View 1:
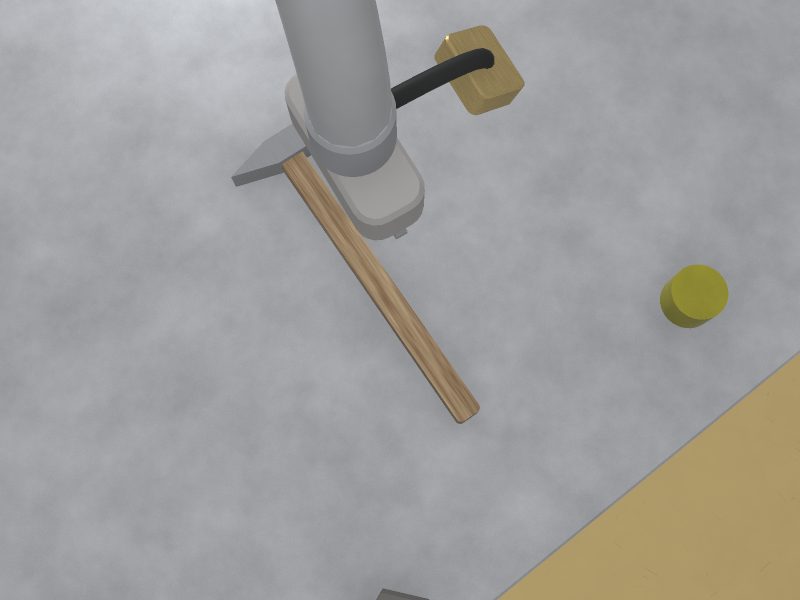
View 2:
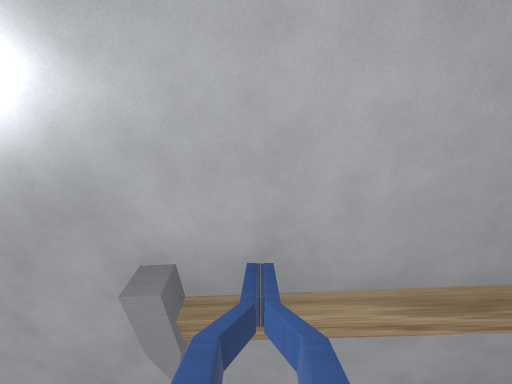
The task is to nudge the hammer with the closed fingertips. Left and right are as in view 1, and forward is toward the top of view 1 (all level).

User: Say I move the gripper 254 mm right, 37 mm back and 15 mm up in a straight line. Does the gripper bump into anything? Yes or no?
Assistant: No
